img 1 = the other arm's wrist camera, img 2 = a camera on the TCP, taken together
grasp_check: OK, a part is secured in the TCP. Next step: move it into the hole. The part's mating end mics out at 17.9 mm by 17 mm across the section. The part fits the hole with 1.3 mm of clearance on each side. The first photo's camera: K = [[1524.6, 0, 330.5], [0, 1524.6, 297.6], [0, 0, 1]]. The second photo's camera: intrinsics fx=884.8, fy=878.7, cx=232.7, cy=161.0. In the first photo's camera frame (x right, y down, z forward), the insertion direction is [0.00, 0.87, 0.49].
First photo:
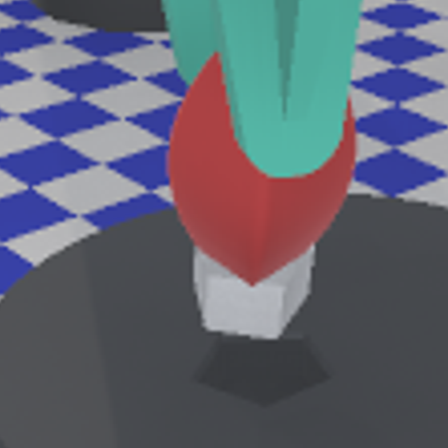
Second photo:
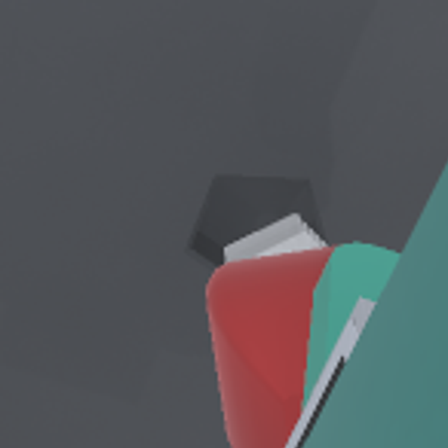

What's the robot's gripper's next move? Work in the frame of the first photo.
Tilt the part's rear end 6° to the left and 13° further from the camera, pivoting on its leading end. Turn it 28° clockwise, as seen from its rear end. Move the part 2.3 mm to the right and 2.1 mm further from the camera. Then push it straight in.
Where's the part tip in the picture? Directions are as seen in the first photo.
(247, 302)
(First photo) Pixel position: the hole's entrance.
(263, 364)
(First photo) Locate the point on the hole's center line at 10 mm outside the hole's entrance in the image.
(262, 310)
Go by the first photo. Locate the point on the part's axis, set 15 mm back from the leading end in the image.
(255, 227)
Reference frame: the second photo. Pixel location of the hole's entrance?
(258, 234)
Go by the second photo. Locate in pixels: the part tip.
(282, 275)
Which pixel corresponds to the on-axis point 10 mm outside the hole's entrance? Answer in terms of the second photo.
(260, 266)
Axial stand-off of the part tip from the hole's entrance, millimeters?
12.6 mm
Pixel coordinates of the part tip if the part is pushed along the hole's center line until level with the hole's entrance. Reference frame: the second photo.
(278, 233)
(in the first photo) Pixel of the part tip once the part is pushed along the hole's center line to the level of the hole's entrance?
(249, 372)
